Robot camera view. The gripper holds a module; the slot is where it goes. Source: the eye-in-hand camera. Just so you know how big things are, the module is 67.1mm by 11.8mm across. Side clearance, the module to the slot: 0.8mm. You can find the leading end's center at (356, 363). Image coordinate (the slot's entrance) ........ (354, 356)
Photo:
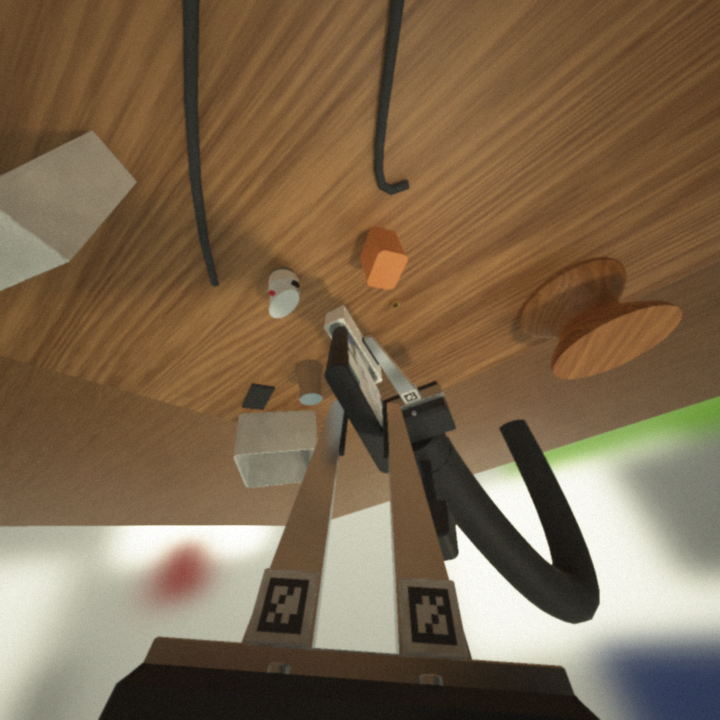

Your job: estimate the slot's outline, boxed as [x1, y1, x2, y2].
[330, 323, 376, 383]
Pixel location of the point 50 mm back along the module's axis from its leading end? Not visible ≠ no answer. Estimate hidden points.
(360, 387)
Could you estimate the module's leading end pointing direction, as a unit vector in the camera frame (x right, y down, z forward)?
[-0.05, -0.30, 0.95]
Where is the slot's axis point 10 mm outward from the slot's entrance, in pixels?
(354, 363)
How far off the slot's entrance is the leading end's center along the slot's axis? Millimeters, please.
11.2 mm
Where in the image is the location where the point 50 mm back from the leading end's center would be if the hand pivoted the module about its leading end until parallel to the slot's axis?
(356, 407)
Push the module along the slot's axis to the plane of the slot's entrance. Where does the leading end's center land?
(357, 355)
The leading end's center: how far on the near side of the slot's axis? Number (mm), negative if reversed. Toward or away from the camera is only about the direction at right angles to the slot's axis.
+0.8
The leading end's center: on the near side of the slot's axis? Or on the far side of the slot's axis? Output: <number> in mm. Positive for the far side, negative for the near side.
-0.8
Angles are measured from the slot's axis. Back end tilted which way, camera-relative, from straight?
Toward the camera.
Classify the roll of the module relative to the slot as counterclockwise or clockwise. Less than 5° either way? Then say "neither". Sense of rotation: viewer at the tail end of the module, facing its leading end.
neither
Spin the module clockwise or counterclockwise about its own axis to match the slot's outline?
counterclockwise
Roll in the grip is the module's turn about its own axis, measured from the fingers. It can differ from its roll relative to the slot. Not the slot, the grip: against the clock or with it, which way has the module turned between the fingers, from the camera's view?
against
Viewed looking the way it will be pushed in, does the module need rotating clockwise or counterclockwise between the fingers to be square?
clockwise
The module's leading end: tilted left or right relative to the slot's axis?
left
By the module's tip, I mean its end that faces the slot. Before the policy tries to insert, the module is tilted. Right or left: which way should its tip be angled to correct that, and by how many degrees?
Right, 2 degrees
